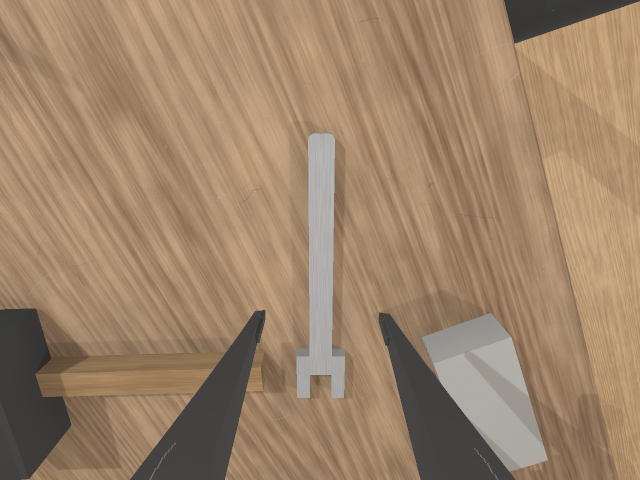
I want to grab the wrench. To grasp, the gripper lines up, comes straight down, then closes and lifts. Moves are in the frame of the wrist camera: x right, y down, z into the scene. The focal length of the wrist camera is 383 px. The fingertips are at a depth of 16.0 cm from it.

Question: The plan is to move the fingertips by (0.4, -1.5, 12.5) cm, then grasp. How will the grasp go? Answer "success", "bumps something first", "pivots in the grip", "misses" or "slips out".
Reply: success

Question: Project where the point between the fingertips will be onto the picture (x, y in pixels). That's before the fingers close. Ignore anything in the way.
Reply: (326, 261)

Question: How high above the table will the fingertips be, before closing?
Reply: 0.7 cm
